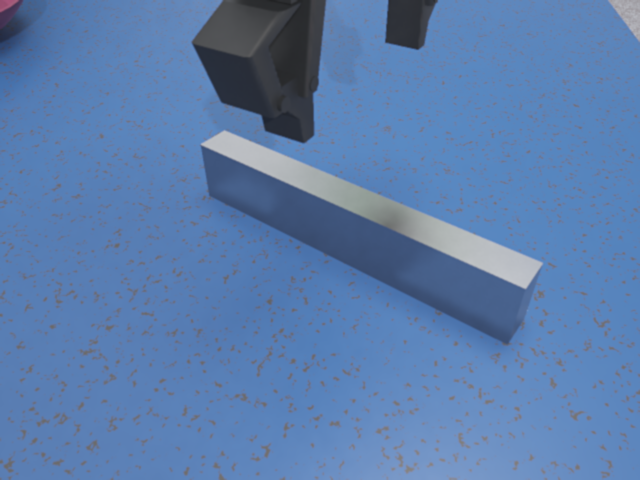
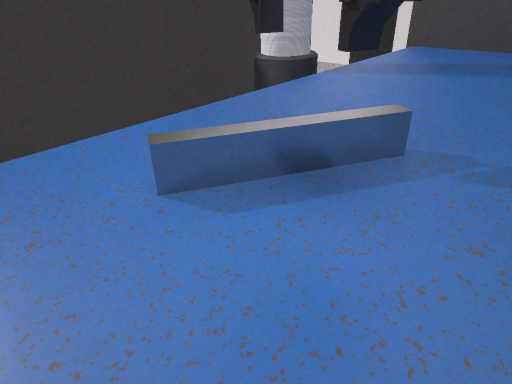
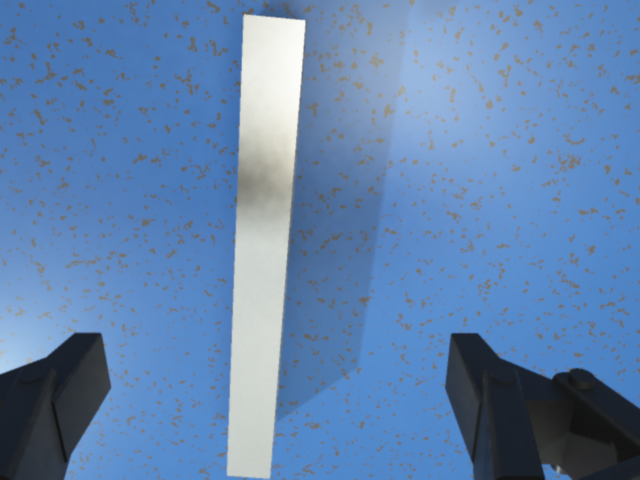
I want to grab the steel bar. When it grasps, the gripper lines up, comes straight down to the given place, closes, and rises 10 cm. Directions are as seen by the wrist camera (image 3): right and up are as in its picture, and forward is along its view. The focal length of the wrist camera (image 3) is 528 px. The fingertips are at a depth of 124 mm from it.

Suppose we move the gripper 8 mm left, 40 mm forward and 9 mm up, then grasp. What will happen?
The fingers miss it, and close on air.

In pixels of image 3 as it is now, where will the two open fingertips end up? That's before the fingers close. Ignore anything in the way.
(134, 304) and (391, 304)
